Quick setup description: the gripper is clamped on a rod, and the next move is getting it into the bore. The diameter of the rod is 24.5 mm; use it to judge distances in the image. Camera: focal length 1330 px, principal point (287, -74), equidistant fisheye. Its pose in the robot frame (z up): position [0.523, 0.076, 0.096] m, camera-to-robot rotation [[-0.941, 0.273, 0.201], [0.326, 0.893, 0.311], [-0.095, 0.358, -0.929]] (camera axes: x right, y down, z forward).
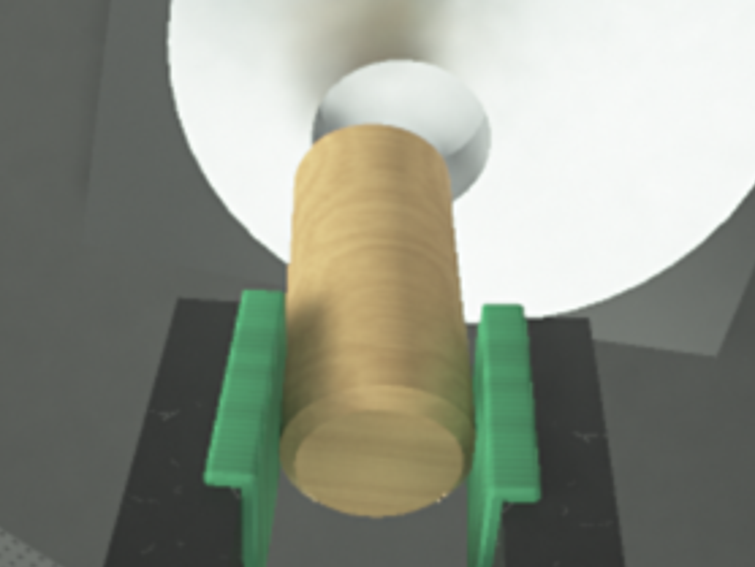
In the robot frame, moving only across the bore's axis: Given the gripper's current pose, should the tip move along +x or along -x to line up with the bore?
-x
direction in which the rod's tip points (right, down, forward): [0.03, -0.44, 0.90]
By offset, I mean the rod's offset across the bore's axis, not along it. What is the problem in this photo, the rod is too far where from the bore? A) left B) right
A
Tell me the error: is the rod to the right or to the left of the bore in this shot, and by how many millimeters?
To the left, 4.4 millimeters
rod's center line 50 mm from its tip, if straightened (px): (354, 389)
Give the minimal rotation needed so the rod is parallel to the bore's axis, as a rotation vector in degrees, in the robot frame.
[6, 2, 0]
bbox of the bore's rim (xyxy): [311, 61, 491, 216]
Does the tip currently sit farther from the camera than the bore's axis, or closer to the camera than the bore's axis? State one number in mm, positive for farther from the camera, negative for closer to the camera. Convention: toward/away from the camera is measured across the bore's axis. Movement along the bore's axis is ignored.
-0.6
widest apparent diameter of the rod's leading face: 130 px
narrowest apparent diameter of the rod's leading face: 103 px
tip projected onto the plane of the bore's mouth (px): (374, 136)
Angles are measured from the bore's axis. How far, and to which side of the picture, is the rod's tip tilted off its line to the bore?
3.6° to the left
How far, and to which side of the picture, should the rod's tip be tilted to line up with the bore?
3.6° to the right
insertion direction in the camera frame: [0.09, -0.36, 0.93]
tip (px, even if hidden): (371, 180)
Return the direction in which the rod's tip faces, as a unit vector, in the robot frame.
[0.03, -0.10, -0.99]
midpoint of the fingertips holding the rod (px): (379, 370)
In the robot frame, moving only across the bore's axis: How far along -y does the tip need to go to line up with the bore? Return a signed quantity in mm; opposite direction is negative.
-2.1
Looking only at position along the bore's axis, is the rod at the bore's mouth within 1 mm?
no
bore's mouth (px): (401, 141)
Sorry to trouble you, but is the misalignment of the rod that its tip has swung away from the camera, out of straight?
No
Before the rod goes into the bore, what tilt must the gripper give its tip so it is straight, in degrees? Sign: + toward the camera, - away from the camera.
-4.9°
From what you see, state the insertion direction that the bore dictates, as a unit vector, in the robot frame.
[0.00, 0.00, -1.00]
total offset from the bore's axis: 4.5 mm
